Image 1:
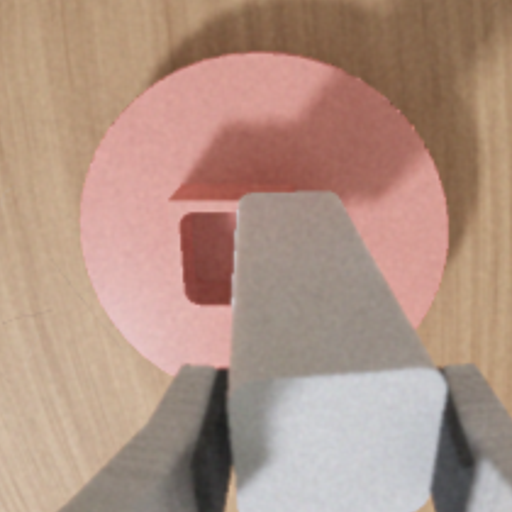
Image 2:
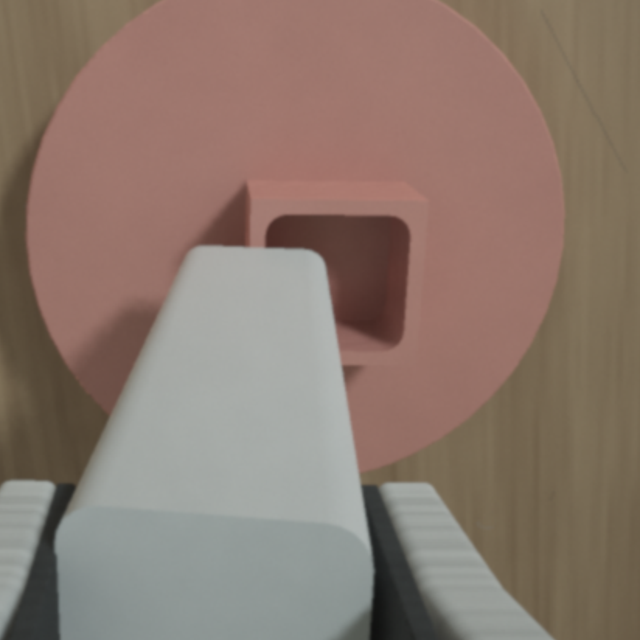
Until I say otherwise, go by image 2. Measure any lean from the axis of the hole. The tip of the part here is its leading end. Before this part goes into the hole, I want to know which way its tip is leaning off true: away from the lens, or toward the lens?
Away from the lens
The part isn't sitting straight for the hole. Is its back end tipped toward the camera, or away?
Toward
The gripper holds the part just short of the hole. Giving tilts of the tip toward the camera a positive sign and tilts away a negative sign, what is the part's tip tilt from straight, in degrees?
-2°
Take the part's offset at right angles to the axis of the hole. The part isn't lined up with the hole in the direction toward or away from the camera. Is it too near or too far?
Too far
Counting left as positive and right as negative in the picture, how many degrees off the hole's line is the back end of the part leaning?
5°
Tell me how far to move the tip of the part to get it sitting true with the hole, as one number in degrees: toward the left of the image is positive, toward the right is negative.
5°
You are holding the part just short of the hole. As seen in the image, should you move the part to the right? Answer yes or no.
Yes
